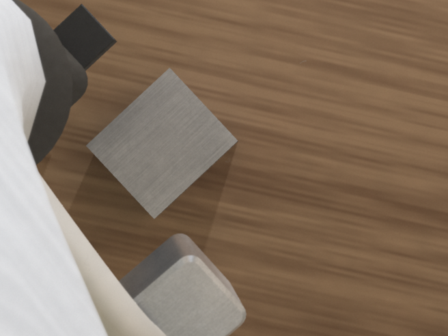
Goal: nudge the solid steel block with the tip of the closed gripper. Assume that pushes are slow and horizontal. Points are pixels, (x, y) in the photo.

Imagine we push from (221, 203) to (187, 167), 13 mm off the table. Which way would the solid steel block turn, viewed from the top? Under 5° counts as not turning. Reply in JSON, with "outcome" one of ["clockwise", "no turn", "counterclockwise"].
{"outcome": "no turn"}
